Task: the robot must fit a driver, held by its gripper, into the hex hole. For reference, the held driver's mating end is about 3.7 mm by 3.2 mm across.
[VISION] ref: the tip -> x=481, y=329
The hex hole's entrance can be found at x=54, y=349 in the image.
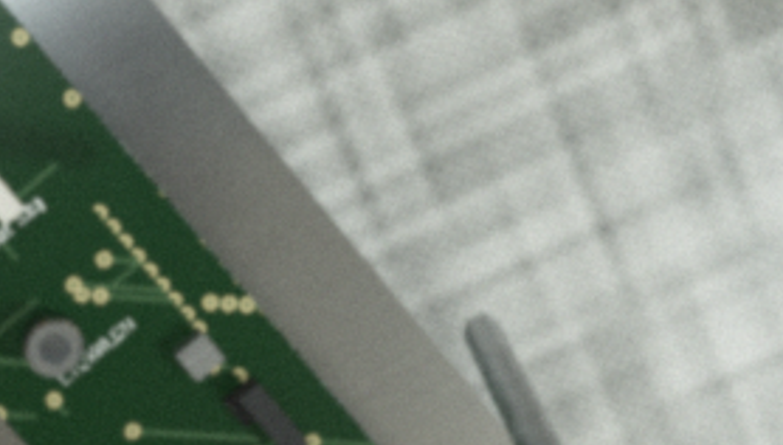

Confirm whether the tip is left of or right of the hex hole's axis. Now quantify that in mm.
38.5 mm right
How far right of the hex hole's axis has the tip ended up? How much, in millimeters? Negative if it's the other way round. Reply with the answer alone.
38.5
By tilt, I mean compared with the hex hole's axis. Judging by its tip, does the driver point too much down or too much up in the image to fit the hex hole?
up
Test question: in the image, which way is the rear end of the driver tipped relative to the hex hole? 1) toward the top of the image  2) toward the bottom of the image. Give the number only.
2
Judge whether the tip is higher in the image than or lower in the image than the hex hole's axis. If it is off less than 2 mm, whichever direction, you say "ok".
Higher
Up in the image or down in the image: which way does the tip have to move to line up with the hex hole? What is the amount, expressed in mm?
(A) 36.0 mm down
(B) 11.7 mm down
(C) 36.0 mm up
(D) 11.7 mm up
B
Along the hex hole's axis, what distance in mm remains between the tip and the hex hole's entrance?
Hard to tell when looking along the axis: probably 35 to 62 mm. A side view would help.
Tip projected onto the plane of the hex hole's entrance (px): x=387, y=250
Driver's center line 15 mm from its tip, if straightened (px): x=525, y=366
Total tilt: 8 deg
